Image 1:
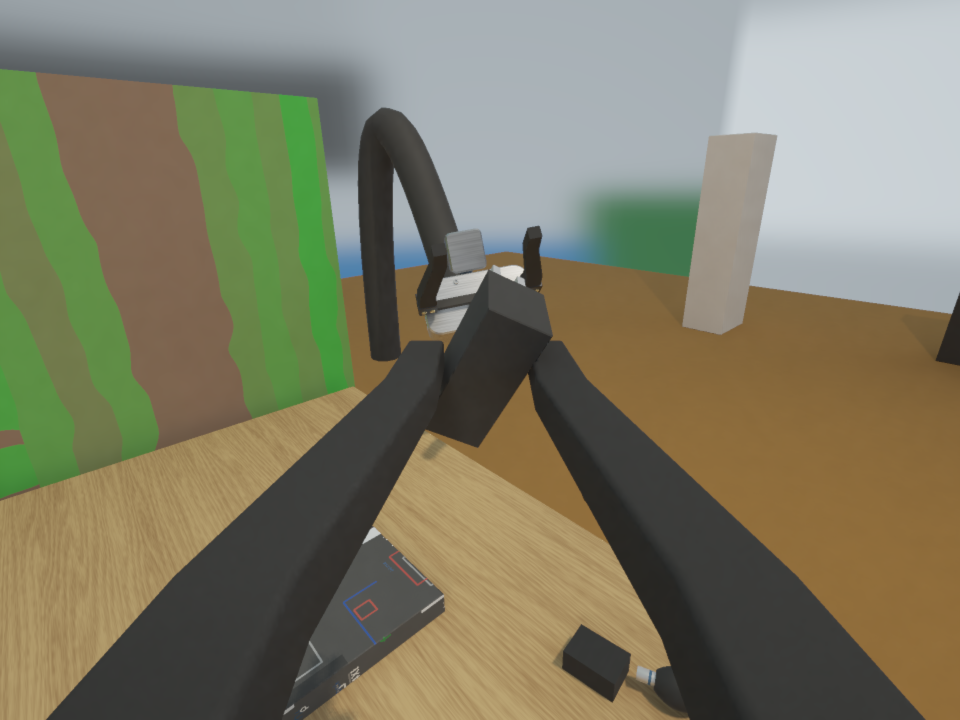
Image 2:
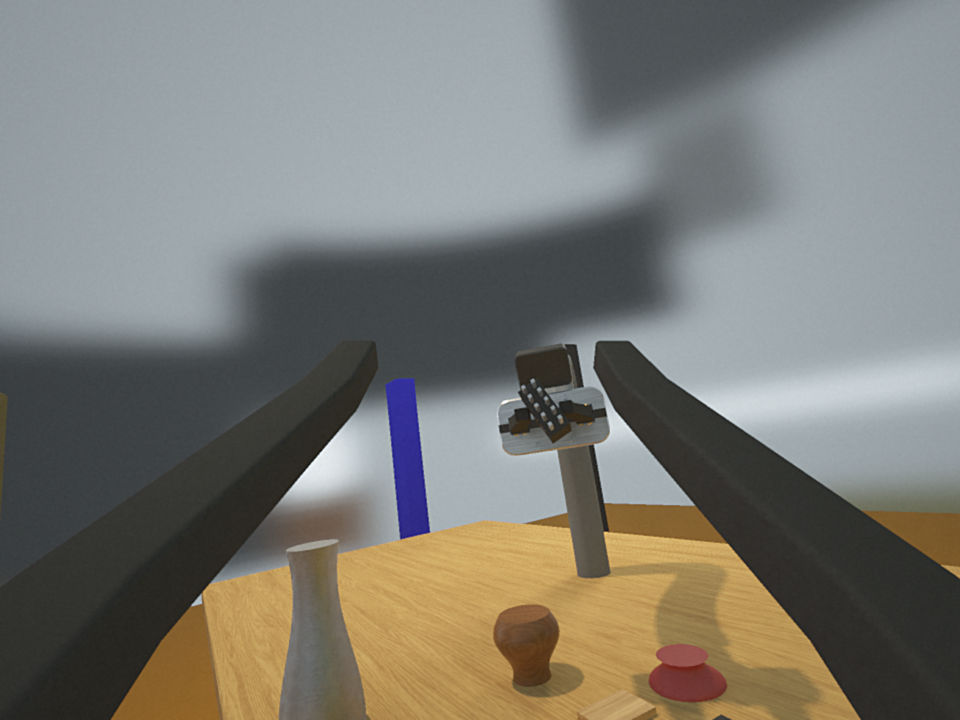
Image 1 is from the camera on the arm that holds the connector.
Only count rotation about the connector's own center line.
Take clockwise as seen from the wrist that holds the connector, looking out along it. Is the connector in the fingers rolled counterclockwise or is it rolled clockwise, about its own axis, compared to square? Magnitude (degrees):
26.2° clockwise

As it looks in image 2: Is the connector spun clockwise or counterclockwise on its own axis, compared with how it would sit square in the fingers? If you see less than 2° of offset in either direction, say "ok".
Counterclockwise

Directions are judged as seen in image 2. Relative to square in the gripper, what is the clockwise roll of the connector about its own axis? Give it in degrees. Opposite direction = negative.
-26.2
